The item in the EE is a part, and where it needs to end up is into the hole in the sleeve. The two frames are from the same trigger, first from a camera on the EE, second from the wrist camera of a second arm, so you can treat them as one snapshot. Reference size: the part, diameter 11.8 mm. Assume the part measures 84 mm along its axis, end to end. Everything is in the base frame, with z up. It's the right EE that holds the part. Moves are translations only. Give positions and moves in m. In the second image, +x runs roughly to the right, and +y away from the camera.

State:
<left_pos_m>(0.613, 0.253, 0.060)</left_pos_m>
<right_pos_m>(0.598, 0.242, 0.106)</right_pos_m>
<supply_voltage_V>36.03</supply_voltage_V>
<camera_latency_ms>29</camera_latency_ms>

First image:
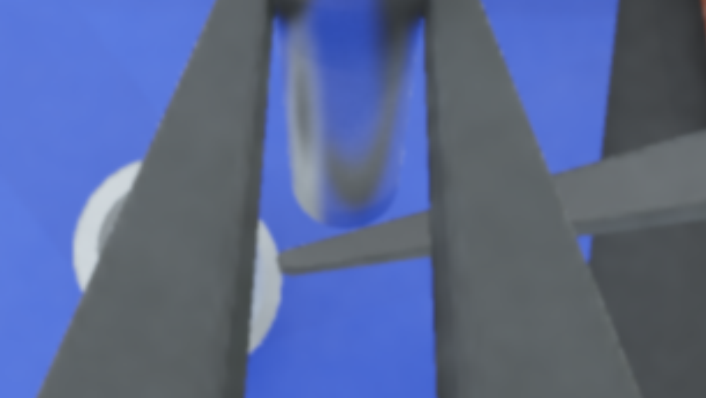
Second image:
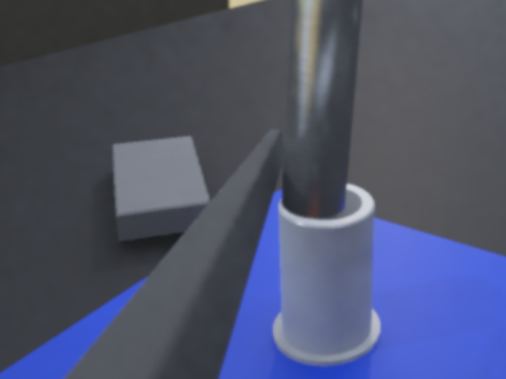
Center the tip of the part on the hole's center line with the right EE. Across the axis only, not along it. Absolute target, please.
(0.599, 0.263, 0.106)
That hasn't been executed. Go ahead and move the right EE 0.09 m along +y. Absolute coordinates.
(0.598, 0.332, 0.106)
